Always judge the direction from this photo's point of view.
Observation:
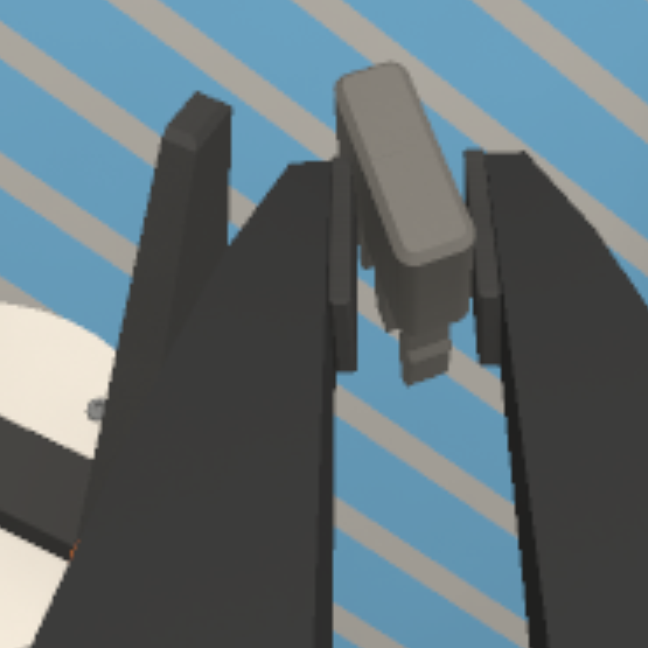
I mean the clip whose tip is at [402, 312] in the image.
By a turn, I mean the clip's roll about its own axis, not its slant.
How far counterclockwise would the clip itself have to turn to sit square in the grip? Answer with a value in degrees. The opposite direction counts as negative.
-17
